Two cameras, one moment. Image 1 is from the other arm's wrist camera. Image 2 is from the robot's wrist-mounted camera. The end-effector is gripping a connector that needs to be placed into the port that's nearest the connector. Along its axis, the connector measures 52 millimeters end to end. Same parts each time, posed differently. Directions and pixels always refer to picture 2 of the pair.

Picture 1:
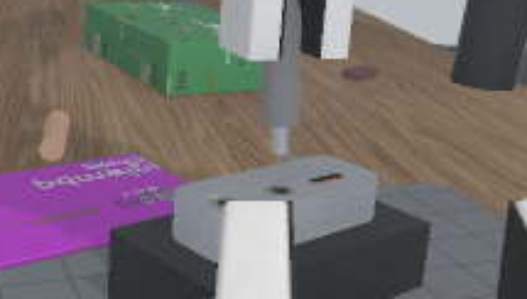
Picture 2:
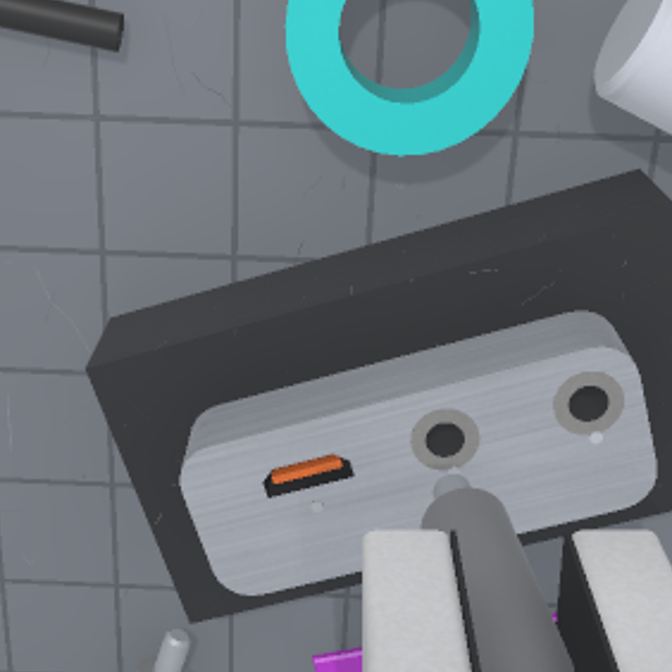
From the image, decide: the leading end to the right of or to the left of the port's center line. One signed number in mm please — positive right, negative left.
0
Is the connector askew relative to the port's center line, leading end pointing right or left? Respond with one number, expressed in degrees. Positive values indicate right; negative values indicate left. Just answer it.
-5
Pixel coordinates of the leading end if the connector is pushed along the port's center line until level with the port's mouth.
(444, 452)
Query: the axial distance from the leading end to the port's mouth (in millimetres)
11 mm

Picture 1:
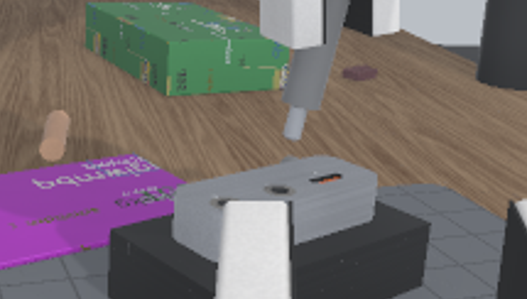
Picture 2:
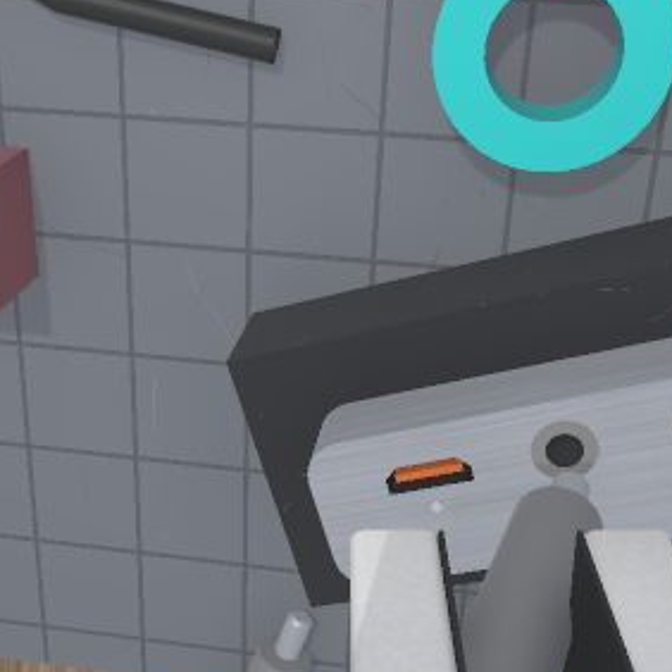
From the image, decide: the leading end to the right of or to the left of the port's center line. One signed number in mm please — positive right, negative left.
1
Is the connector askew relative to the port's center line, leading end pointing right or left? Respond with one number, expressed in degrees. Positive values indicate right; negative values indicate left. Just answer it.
12
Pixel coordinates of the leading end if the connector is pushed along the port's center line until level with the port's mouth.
(566, 428)
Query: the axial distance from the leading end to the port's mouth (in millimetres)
18 mm

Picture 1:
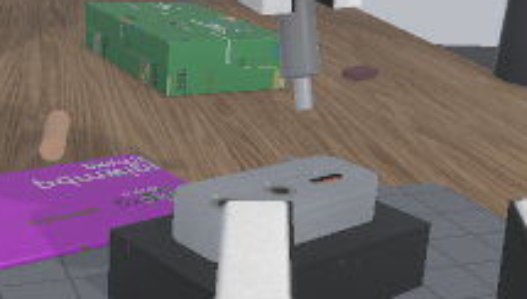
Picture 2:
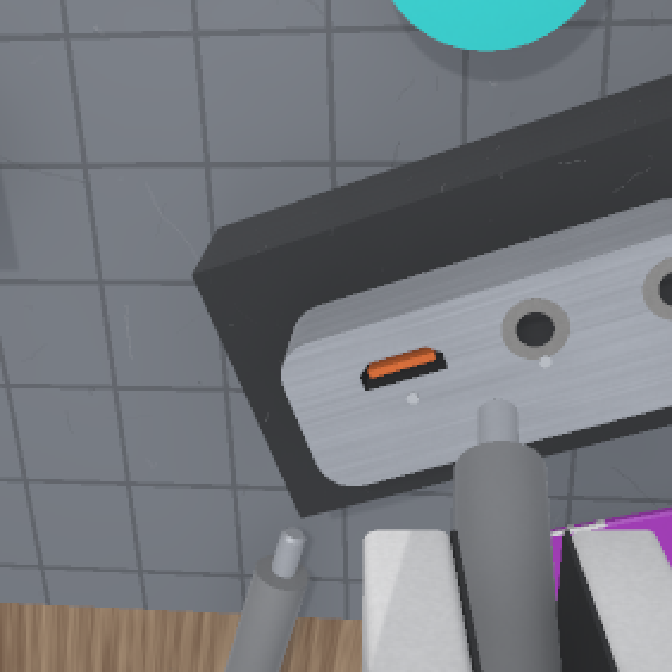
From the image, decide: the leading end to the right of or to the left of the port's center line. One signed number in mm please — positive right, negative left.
-6
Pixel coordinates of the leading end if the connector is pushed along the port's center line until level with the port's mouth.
(494, 330)
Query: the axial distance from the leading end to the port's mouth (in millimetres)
26 mm
